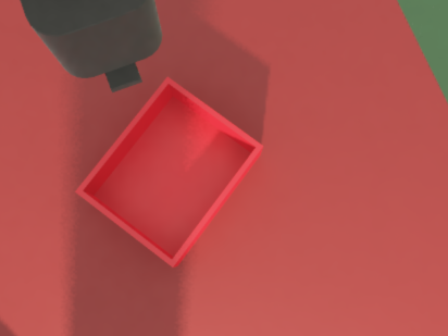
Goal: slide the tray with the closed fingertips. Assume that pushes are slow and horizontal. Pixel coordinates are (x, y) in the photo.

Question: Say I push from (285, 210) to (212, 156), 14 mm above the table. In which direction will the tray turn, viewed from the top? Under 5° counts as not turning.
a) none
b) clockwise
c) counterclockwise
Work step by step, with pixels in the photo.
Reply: In the photo, it goes mostly left.
The center of mass is at (173, 173).
The push's line passes above the center of mass.
Pushing left, above the center of mass, turns it counterclockwise.
Answer: c
